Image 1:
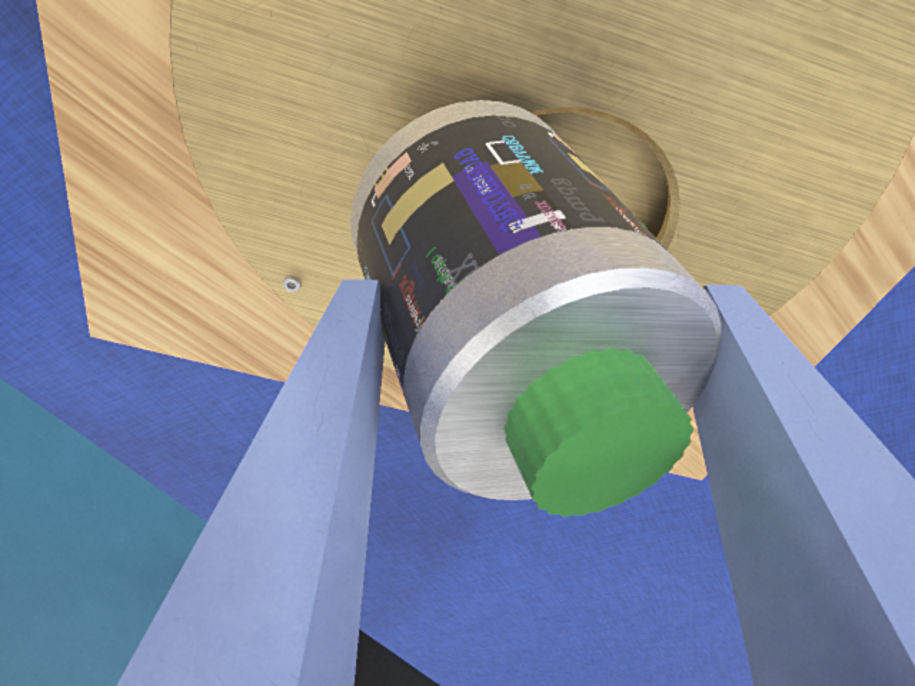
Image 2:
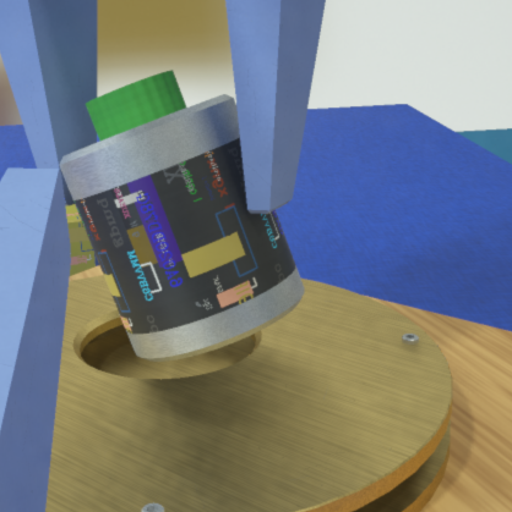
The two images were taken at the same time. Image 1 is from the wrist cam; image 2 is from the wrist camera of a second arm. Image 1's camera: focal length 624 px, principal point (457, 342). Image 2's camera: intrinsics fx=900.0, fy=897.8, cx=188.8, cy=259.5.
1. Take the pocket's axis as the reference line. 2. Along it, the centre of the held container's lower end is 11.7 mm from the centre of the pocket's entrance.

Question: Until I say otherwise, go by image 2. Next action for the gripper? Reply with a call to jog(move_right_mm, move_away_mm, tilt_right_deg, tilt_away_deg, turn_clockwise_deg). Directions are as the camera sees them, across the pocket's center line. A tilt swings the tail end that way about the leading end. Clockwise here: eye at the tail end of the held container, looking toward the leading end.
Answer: jog(-17.5, 19.9, 18, -10, 0)
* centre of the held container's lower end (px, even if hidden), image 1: (462, 211)
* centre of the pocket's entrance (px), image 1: (557, 223)
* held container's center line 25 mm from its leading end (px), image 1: (498, 270)
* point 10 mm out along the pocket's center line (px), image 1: (559, 245)
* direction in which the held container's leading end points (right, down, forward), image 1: [-0.30, -0.66, 0.69]
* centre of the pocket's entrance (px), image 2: (167, 336)
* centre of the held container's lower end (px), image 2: (221, 325)
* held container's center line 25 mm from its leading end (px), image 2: (192, 250)
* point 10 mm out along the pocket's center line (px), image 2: (165, 308)
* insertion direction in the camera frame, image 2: [0.05, 0.94, 0.33]
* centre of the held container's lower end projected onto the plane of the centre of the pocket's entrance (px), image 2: (222, 359)
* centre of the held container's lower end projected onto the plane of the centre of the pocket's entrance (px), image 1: (465, 187)
